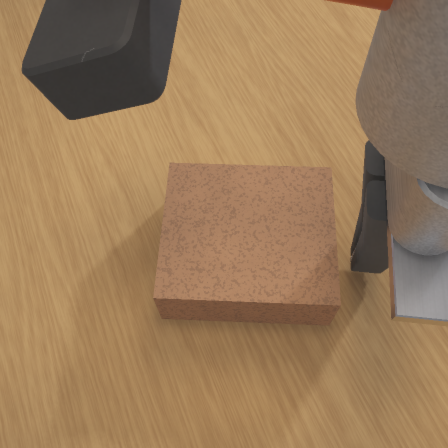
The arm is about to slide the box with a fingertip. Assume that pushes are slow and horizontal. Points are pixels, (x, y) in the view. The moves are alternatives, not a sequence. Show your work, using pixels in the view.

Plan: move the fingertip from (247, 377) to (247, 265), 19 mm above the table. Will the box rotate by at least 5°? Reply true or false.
Center of mass: (247, 242)
The line of the push goes through the center of mass.
That leaves almost no lever to turn it.
Answer: false

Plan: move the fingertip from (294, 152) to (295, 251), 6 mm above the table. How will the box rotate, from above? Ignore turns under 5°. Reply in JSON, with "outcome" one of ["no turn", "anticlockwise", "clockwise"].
Center of mass: (247, 242)
Looking along the push, its line passes 28 mm left of the center of mass.
Pushing on the left turns it clockwise.
Answer: {"outcome": "clockwise"}
